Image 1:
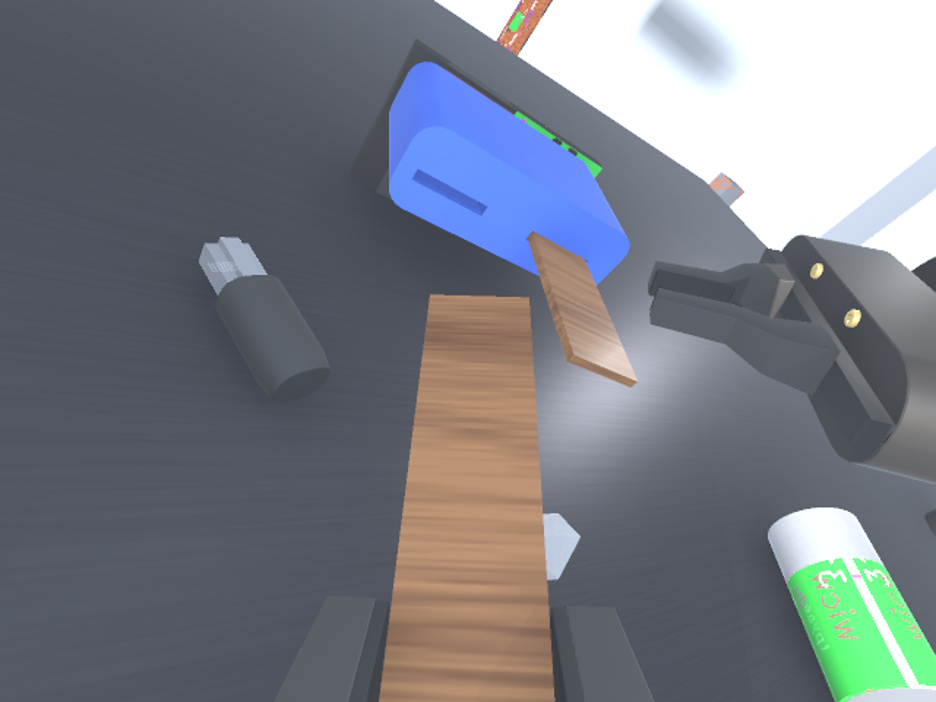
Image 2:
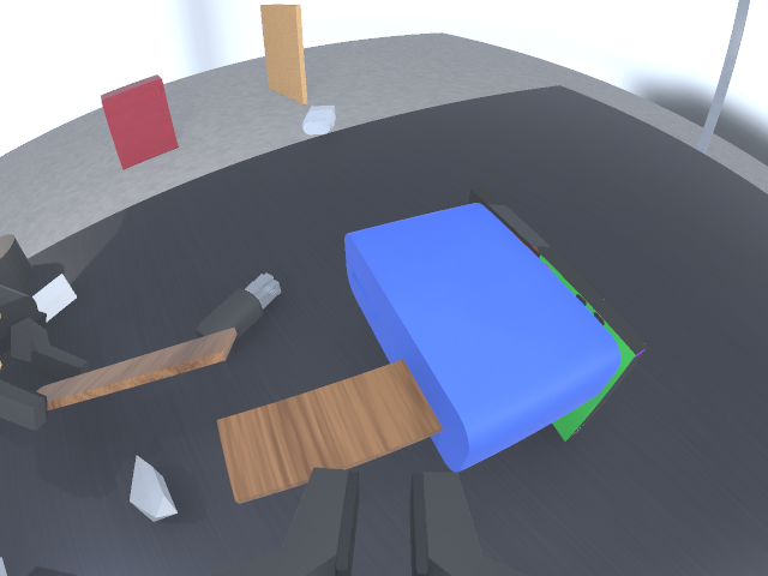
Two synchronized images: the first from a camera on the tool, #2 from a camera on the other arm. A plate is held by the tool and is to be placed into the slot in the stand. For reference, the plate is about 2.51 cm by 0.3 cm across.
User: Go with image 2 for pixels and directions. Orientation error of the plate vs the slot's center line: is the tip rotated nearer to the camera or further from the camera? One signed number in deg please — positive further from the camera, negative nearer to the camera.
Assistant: -8
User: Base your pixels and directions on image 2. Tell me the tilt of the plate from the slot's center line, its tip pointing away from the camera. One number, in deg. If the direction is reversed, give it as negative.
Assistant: -8
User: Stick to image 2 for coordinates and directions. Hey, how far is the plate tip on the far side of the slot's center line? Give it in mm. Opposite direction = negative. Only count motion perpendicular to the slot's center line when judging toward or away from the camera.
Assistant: -3
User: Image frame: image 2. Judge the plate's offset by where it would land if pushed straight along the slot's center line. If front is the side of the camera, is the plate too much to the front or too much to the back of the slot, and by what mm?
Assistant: Too much to the front, 3 mm.
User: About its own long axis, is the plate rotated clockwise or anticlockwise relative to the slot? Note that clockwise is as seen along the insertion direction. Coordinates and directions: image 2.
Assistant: anticlockwise
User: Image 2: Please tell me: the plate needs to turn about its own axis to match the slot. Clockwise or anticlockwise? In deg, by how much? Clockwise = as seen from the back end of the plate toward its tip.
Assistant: 33° clockwise
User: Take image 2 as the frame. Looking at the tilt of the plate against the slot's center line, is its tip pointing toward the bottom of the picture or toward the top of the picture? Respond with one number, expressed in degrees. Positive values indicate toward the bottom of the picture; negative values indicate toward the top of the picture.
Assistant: 0
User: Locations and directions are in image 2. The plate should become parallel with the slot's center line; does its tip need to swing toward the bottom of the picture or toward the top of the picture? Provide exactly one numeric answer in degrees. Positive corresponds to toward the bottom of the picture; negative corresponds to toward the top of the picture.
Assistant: 0
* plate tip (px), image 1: (479, 299)
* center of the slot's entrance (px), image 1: (450, 193)
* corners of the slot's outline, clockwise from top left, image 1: (417, 168), (488, 206), (481, 216), (411, 179)
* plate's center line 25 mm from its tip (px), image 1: (477, 376)
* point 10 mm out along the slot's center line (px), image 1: (453, 210)
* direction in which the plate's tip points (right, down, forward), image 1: [0.04, -0.75, 0.66]
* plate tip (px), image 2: (230, 342)
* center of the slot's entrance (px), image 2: (363, 292)
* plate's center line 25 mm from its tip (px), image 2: (166, 361)
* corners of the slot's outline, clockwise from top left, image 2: (350, 265), (377, 314), (378, 322), (351, 273)
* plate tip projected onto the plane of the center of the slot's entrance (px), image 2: (367, 300)
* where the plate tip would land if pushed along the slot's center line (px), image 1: (461, 199)
